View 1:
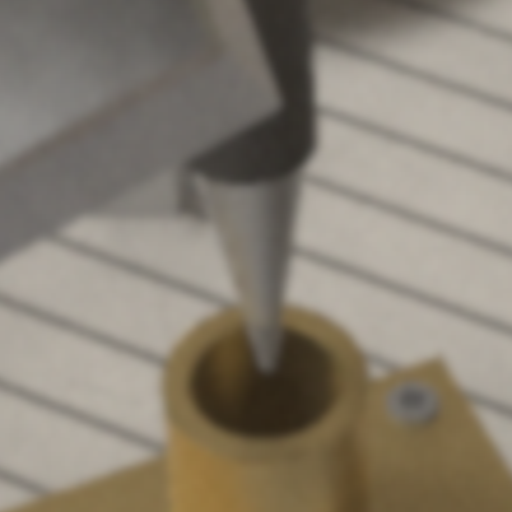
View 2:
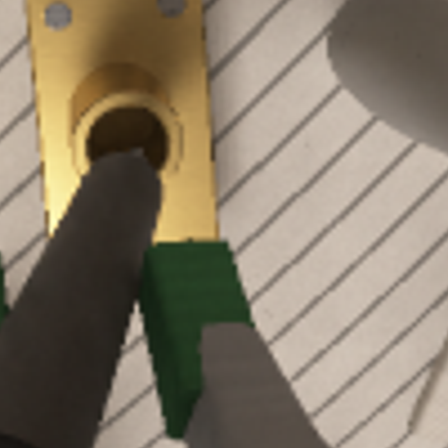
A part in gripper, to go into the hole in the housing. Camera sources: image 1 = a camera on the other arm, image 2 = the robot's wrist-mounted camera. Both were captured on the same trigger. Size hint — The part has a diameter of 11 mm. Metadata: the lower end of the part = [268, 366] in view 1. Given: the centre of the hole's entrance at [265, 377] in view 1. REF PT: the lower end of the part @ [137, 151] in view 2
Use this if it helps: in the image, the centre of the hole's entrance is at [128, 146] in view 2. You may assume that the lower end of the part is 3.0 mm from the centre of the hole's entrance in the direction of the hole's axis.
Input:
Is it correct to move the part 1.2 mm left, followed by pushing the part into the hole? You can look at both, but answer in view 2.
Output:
No. Tilt the part's rear end 9° right and 3° farther from the camera, pivoting on its leading end. Then make that move, and push it straight in.
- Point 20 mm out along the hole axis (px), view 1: [257, 213]
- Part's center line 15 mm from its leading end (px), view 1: [255, 222]
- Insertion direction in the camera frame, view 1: [-0.02, 0.62, 0.78]
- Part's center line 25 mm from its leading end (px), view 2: [119, 198]
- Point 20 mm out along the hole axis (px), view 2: [137, 183]
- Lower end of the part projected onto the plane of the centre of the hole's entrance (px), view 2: [136, 146]
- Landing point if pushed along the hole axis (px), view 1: [269, 389]
